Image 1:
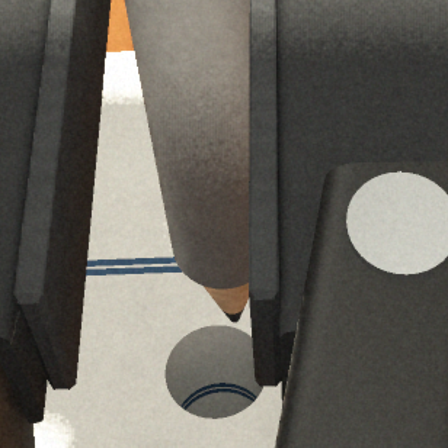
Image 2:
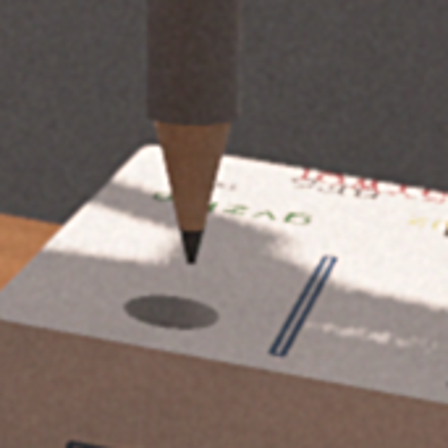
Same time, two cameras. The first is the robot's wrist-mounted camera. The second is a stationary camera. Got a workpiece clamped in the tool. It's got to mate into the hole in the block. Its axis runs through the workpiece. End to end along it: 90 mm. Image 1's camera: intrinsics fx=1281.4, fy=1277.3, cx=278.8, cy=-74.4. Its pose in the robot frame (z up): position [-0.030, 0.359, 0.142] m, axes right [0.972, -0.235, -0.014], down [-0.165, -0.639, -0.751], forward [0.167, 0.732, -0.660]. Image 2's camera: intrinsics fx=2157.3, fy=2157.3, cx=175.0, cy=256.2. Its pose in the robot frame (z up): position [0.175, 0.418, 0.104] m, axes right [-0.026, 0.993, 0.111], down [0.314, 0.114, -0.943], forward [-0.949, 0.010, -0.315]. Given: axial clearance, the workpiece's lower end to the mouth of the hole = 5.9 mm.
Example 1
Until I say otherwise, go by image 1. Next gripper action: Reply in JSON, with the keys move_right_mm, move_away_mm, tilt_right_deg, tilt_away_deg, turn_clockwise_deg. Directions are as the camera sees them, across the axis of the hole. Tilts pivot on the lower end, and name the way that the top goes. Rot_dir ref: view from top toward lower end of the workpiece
{"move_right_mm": -2.1, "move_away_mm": -1.6, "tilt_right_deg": 2, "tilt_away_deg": 6, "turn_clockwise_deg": 0}
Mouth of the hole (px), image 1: (216, 370)
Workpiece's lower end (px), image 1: (234, 318)
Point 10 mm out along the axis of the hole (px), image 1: (210, 311)
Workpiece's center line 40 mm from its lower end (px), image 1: (200, 54)
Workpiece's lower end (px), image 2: (191, 263)
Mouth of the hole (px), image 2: (171, 312)
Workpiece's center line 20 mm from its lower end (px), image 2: (193, 56)
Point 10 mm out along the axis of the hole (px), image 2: (182, 214)
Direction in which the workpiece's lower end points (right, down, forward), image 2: [-0.01, 0.96, 0.27]
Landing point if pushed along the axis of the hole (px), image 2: (184, 321)
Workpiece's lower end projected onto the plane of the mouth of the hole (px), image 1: (237, 352)
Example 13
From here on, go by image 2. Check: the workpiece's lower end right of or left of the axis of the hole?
Right
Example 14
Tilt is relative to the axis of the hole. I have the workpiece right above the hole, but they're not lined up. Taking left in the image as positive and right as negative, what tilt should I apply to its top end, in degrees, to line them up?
-6°
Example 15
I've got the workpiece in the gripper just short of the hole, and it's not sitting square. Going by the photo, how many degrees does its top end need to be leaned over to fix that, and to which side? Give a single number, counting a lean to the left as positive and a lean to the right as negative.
-6°
